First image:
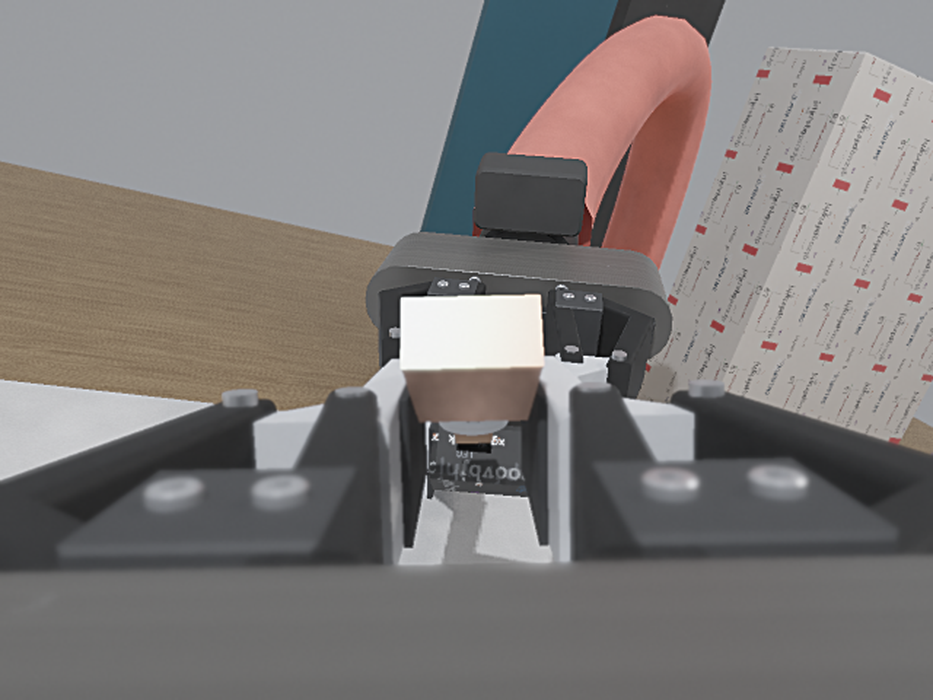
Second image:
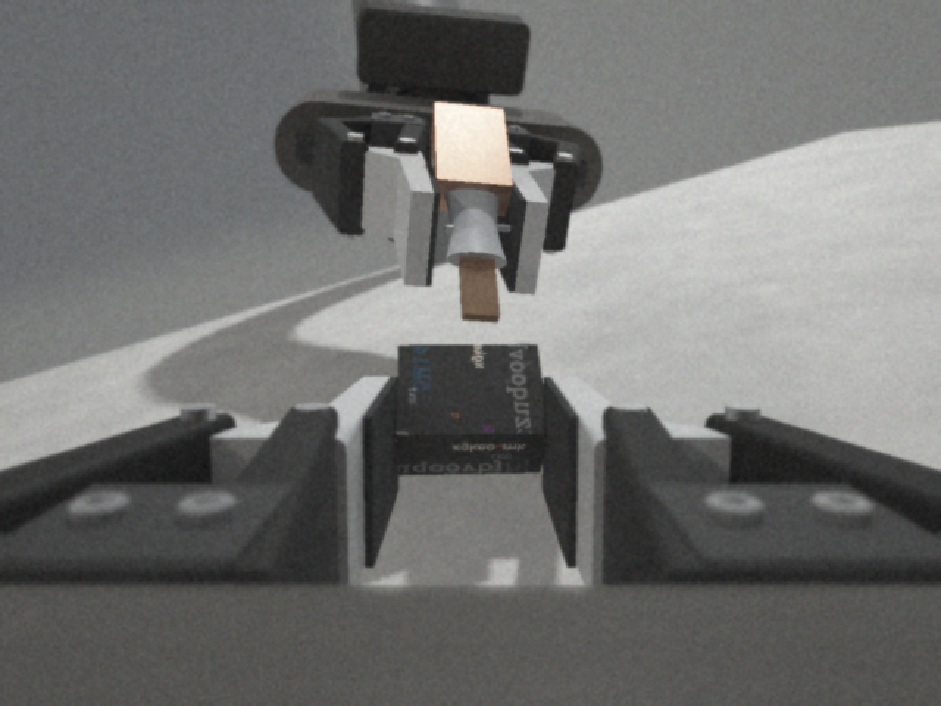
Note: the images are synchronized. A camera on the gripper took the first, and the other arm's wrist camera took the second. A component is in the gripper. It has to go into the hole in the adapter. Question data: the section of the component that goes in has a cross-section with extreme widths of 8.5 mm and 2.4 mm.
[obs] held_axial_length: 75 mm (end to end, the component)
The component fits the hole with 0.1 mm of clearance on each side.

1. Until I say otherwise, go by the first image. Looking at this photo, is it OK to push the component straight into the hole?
No. Turn the component 6 degrees clockwise, as seen from its back end. Then push it straight in.
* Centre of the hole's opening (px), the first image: [474, 446]
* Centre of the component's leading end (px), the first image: [473, 438]
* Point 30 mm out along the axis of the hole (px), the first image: [473, 420]
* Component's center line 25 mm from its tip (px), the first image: [473, 413]
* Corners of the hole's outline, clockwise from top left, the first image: [457, 440], [492, 442], [491, 453], [456, 450]
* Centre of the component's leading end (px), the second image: [481, 318]
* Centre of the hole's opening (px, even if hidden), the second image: [483, 358]
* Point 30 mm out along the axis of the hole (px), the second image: [476, 259]
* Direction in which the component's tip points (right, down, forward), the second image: [0.05, 0.78, -0.63]
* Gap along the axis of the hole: 0.012 m
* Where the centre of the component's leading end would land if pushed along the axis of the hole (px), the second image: [484, 359]
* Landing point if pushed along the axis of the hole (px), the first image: [474, 447]
